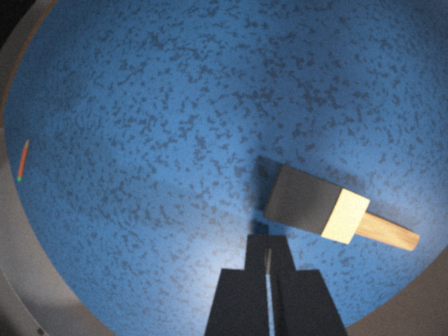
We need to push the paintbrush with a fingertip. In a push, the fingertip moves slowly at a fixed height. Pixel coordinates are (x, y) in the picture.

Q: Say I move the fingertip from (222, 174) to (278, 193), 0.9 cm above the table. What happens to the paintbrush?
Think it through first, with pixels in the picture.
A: In the picture, it goes mostly right.
The center of mass is at (353, 219).
The push's line passes through the center of mass.
Pushing right, through the center of mass, slides it with almost no turn.
Answer: It slides along with almost no turn.
